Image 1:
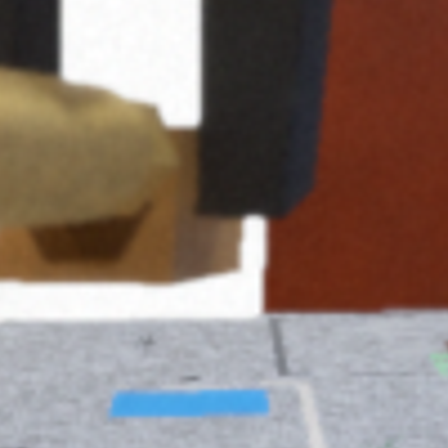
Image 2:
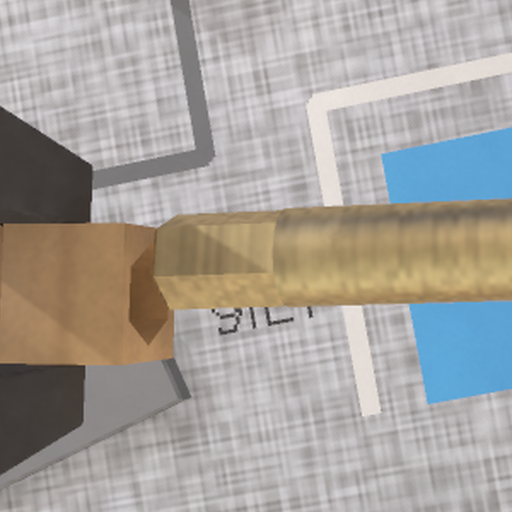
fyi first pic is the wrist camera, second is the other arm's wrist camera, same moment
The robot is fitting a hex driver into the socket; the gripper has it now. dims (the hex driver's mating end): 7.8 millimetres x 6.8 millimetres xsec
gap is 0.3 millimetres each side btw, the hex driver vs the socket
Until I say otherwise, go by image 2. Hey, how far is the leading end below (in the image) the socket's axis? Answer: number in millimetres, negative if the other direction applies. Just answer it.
-2.6

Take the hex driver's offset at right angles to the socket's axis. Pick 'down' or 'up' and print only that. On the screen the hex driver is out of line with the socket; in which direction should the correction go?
down

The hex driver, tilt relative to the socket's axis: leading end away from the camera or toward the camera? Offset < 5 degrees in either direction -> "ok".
ok

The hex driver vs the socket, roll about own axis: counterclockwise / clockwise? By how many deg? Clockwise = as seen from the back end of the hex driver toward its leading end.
clockwise, 11 degrees

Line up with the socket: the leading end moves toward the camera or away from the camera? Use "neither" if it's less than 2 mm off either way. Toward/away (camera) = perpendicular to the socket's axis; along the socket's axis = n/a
away

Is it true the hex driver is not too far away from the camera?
Yes

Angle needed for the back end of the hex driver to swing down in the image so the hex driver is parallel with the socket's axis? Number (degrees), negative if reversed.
+2
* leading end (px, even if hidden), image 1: (116, 151)
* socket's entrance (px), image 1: (83, 203)
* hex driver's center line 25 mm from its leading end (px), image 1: (20, 149)
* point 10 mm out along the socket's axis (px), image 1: (40, 205)
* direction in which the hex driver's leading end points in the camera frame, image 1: [-0.03, 0.09, 1.00]
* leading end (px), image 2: (168, 261)
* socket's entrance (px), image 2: (150, 293)
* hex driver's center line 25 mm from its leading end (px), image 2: (476, 250)
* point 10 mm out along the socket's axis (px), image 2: (265, 294)
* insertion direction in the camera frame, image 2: [-0.99, 0.01, 0.15]
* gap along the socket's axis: 2.9 mm
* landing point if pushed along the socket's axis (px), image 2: (133, 261)
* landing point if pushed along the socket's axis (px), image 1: (127, 151)
